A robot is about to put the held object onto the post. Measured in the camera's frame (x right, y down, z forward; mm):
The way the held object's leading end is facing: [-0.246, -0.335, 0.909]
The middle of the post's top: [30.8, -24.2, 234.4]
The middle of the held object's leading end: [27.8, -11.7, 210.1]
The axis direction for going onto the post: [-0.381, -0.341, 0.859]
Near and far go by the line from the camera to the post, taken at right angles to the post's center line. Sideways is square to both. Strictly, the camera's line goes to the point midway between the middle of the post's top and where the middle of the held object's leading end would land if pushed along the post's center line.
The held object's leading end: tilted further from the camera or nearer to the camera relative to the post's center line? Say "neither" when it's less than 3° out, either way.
further
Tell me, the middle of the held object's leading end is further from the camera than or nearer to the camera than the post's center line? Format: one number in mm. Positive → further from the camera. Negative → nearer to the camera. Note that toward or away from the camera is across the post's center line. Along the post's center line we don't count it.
-9.9
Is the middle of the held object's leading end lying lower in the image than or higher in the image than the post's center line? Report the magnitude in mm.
lower, 9.0 mm
